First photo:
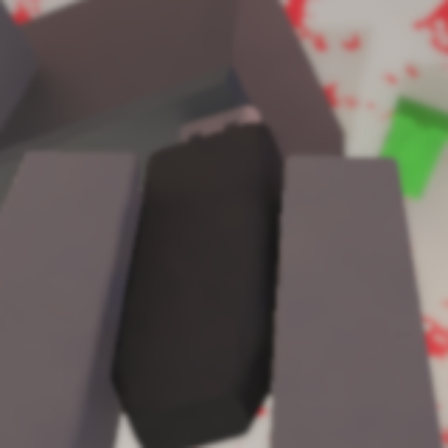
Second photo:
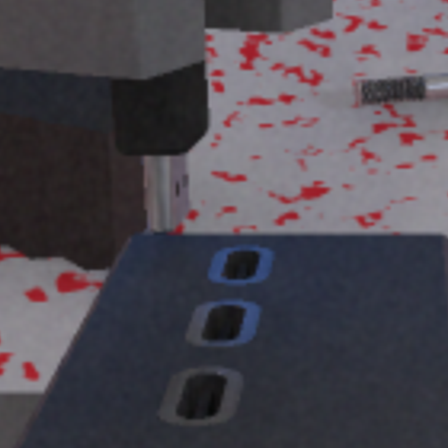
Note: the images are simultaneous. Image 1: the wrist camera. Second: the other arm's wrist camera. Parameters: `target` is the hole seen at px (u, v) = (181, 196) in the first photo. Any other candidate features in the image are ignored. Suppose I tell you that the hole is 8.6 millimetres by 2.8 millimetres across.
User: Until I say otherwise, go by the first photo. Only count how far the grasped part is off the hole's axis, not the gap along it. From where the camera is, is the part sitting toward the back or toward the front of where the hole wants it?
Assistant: front
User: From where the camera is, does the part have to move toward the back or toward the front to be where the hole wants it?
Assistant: back
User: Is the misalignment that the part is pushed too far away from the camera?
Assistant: No
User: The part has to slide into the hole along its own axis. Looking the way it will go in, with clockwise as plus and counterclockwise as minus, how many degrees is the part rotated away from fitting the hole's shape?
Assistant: +4.4°
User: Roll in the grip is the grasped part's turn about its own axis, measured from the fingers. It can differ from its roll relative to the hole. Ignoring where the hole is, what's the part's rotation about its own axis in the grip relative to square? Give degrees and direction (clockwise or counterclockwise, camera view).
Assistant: 19.4° counterclockwise
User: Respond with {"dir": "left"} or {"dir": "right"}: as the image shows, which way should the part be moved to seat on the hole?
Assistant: {"dir": "left"}
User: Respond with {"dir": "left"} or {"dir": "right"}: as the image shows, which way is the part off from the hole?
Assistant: {"dir": "right"}
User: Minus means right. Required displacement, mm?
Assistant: 2.6 mm
